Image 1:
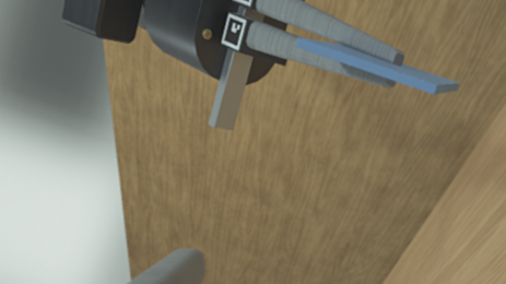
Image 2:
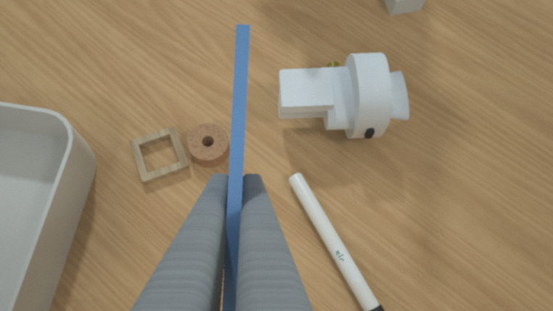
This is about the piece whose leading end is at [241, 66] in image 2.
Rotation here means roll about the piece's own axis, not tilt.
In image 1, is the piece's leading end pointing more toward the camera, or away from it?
toward
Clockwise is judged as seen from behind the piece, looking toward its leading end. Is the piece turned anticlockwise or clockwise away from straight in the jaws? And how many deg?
clockwise, 2 degrees
